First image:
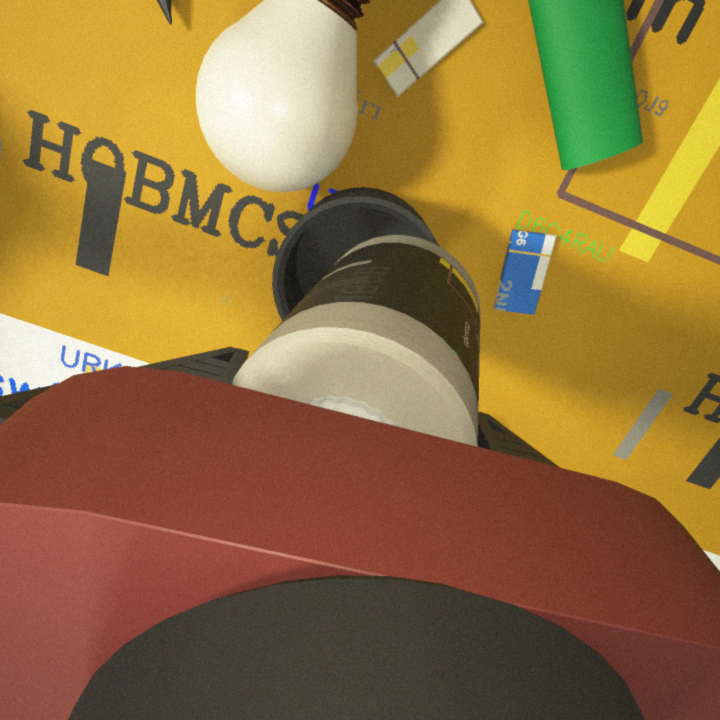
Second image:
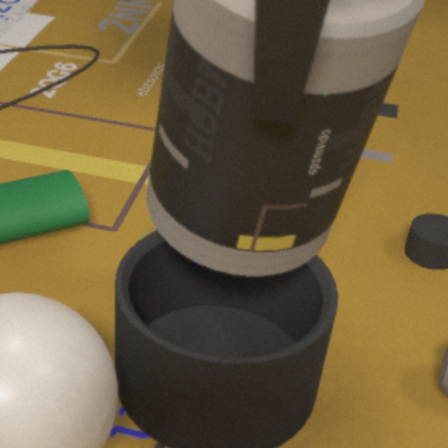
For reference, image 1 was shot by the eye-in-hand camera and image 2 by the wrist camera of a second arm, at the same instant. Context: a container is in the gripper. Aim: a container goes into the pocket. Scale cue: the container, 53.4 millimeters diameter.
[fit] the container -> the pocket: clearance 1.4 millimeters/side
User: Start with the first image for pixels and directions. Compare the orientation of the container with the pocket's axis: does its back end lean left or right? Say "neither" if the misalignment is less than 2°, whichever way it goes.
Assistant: left

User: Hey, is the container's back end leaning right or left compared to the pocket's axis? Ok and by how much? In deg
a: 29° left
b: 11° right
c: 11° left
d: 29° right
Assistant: c

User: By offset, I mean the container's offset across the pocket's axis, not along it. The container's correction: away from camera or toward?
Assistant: Toward the camera.

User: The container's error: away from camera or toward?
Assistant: Away from the camera.

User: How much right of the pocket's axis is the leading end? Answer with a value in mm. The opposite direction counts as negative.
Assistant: 13.6

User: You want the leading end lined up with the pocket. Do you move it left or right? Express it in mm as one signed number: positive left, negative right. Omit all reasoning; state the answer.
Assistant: 13.6

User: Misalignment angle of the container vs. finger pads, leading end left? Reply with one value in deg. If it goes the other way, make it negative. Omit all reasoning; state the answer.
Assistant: -11

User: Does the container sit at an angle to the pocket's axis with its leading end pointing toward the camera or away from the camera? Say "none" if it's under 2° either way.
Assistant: toward

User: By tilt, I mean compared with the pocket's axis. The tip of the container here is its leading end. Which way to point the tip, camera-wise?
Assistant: Away from the camera.
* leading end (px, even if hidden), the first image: (399, 313)
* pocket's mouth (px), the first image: (359, 288)
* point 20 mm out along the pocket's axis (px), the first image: (358, 304)
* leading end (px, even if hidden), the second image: (237, 208)
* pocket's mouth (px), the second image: (226, 283)
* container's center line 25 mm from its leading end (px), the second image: (255, 142)
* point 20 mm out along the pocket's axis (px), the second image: (232, 226)
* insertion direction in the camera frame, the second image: [-0.03, 0.76, 0.65]
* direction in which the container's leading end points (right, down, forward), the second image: [-0.11, 0.62, 0.77]
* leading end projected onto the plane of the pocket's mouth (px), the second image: (232, 253)
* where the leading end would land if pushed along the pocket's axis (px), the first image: (397, 299)

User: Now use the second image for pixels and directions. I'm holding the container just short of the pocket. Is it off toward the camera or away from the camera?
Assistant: It's off away from the camera.

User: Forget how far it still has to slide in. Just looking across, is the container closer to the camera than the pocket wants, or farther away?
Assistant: farther away

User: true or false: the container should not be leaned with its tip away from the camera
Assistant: true

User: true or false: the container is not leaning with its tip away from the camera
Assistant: false
